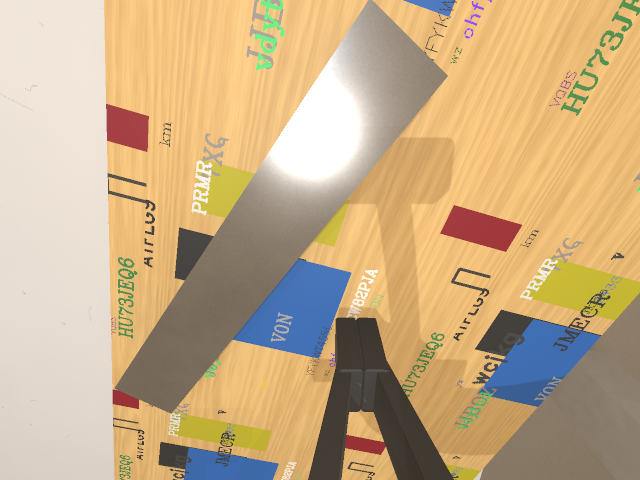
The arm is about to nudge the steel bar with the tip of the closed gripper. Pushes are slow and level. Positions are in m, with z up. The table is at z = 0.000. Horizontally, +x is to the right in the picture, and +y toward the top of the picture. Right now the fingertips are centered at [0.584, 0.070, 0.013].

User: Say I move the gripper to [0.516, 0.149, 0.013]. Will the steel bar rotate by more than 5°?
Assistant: Yes

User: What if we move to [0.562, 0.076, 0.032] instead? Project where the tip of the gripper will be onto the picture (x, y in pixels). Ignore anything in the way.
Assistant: [311, 356]

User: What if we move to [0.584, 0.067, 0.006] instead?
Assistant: [353, 332]
